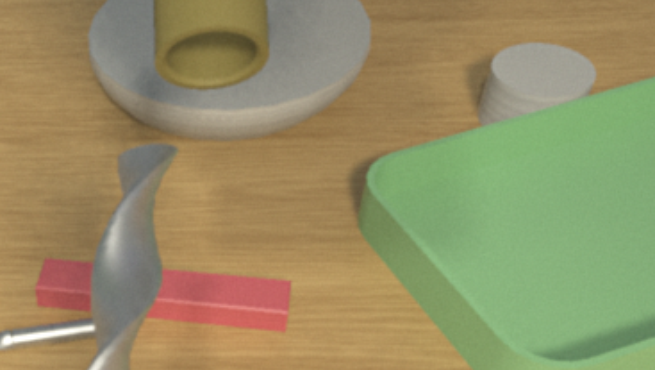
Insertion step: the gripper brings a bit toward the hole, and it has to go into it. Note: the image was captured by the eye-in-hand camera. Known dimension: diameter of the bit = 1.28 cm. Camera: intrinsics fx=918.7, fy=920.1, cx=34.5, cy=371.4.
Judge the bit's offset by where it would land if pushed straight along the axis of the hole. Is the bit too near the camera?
No
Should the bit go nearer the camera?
Yes
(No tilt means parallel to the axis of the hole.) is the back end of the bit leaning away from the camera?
no
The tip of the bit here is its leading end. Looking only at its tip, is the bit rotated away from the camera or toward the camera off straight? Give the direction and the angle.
Away from the camera, 12°
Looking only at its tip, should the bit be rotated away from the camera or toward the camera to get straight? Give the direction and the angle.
Toward the camera, 12°
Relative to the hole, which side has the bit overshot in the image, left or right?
Left
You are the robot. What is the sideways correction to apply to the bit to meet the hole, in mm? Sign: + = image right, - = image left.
+12.1 mm
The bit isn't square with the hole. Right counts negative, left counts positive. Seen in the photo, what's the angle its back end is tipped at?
8°
